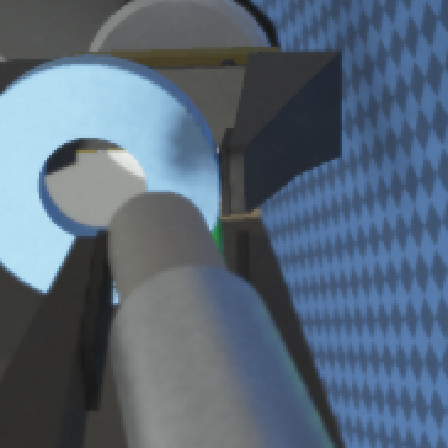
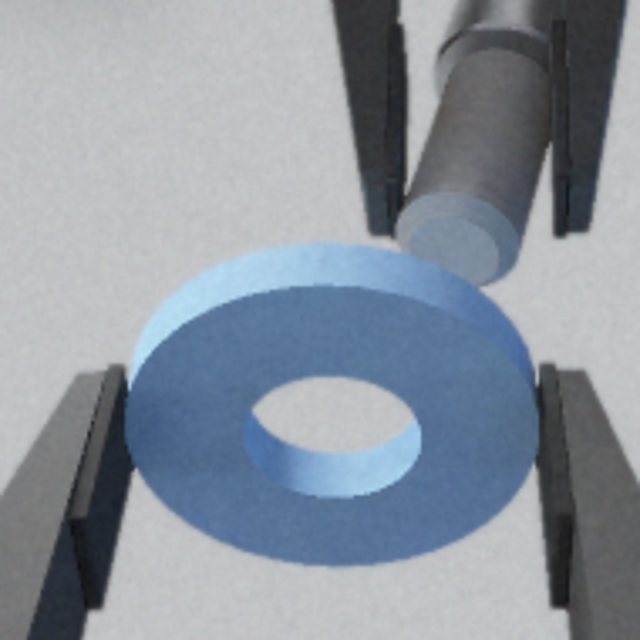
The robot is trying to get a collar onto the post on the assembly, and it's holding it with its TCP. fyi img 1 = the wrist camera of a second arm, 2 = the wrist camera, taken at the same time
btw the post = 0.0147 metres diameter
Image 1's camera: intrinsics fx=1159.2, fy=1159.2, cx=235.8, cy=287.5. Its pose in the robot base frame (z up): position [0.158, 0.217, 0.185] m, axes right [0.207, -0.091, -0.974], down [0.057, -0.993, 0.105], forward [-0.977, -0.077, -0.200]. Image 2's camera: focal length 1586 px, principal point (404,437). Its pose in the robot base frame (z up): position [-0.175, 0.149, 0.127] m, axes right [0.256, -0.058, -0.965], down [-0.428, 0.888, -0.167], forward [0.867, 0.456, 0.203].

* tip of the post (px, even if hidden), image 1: (155,233)
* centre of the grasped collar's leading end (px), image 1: (92,190)
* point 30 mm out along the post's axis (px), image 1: (131,162)
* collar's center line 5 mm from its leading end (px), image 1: (97,179)
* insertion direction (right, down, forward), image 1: [0.19, 0.43, -0.88]
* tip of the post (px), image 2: (453,253)
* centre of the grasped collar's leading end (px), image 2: (334,395)
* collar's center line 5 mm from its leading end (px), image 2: (332,430)
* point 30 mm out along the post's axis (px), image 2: (393,446)
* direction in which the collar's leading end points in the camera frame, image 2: [0.00, -0.74, 0.68]
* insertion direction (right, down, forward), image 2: [0.23, -0.74, 0.63]
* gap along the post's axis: 27.0 mm
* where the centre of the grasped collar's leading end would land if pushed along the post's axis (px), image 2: (394,224)
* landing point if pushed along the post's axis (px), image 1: (108,257)

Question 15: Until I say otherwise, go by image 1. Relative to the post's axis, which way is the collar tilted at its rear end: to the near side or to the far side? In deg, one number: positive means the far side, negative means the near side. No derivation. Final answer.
4

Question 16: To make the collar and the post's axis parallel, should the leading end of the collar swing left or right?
right

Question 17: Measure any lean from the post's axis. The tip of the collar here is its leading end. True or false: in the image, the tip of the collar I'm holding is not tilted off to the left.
False

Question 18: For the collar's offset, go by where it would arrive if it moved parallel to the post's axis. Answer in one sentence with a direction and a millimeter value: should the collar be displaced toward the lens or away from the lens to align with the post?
It should be displaced 1.8 mm toward the lens.

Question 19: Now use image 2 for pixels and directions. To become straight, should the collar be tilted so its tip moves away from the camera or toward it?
It should be tilted so its tip moves toward the camera.

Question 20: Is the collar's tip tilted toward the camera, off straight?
No.
